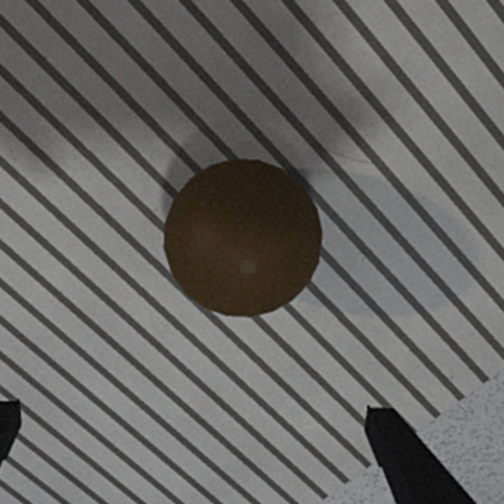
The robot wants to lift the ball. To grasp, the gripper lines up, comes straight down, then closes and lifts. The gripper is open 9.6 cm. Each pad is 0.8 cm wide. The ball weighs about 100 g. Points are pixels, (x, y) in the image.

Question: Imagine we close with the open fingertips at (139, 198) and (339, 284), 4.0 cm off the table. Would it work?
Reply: Yes.
